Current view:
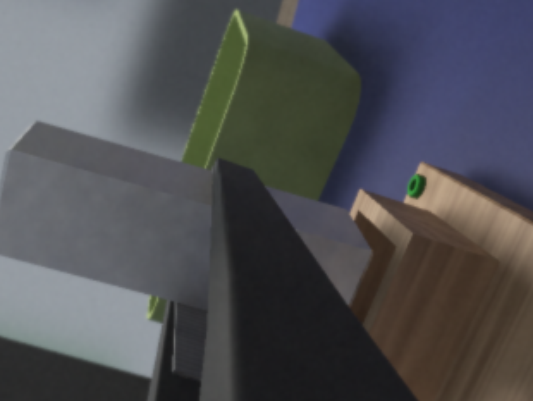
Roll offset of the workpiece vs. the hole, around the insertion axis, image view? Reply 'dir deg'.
cw 6

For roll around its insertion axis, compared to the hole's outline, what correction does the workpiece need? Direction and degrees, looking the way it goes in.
Counterclockwise 6°

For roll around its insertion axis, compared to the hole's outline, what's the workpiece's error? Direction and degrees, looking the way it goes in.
Clockwise 6°

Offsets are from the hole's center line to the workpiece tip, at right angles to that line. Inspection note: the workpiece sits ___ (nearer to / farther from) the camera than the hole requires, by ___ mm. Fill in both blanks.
Nearer to, 5 mm

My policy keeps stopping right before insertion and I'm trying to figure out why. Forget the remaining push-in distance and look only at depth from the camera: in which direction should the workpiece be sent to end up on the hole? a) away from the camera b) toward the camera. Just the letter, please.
a

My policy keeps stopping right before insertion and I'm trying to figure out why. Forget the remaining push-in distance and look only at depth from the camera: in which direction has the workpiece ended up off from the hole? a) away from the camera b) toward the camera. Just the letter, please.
b

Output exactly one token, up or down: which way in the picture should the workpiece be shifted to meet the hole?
down
